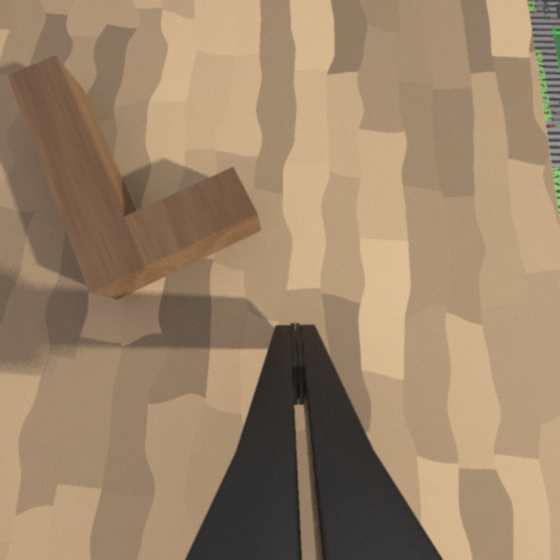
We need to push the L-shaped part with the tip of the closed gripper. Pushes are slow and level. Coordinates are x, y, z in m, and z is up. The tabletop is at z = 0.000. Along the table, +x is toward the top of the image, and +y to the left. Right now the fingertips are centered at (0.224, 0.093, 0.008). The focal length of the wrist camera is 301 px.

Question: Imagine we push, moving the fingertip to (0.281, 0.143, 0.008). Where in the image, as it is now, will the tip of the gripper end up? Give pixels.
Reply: (169, 197)

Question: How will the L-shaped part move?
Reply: It slides, and turns counterclockwise by about 10° (seen from above).

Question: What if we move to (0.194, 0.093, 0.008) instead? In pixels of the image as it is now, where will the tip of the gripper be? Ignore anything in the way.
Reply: (295, 428)
